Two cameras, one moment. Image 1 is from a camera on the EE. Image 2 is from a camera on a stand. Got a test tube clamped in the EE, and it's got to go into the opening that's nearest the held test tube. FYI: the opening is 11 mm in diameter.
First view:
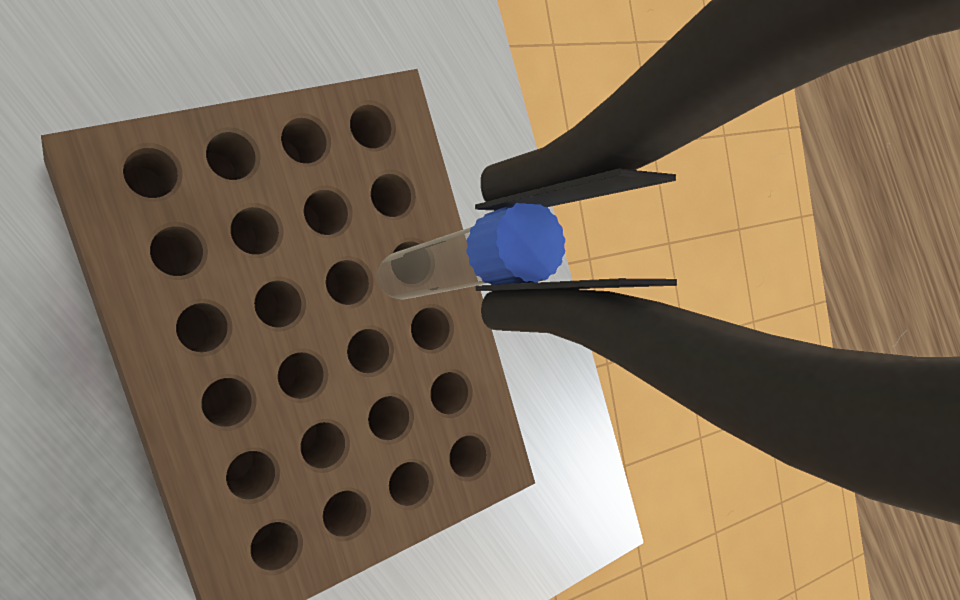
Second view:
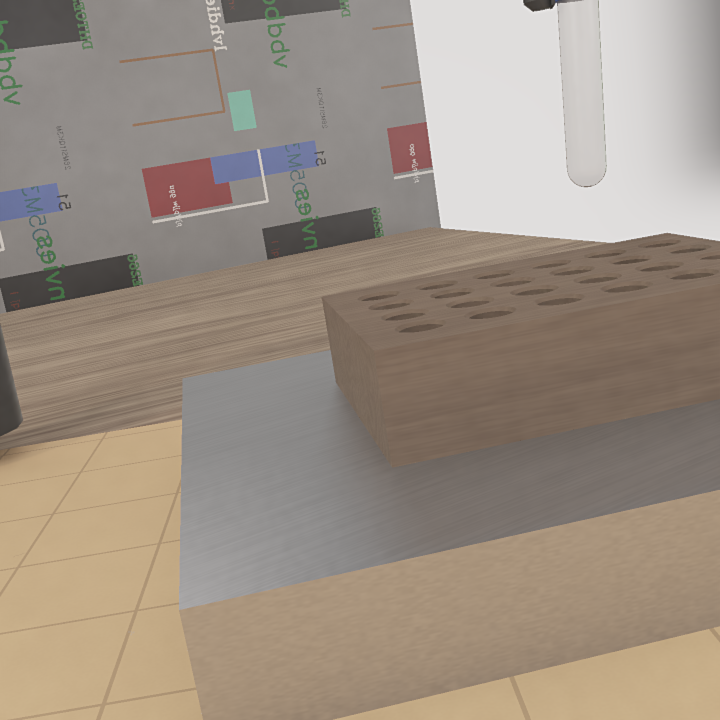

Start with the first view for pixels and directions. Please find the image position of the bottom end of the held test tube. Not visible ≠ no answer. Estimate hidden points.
[392, 277]

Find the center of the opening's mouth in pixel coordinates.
[348, 282]

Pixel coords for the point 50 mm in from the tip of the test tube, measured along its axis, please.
[512, 246]

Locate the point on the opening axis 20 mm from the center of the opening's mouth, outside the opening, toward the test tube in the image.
[378, 277]

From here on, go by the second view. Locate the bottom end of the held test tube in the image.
[587, 186]

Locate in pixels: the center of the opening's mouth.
[597, 278]

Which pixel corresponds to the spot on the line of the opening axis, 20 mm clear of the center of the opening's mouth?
[589, 203]

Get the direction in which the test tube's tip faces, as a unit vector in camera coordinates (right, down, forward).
[0.11, 0.96, 0.24]

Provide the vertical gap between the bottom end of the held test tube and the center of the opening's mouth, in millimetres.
24.5 mm

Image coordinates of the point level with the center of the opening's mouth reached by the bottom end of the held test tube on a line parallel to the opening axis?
[597, 279]

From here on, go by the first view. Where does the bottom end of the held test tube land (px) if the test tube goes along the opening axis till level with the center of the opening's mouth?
[355, 283]

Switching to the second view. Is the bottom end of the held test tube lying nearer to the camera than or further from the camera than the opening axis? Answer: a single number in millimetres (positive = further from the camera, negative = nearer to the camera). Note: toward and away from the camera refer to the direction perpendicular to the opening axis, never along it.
-1.6

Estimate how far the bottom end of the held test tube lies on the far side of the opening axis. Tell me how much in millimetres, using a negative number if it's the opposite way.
-1.6

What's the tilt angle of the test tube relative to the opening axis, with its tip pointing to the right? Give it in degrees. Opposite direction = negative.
-3

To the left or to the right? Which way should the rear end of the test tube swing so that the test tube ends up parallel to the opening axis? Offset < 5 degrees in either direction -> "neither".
neither

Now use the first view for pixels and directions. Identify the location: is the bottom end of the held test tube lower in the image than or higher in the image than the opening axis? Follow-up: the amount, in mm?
Lower, 0.5 mm

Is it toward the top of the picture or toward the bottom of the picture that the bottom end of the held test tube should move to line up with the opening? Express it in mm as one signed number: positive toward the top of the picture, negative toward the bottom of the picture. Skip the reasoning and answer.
0.5
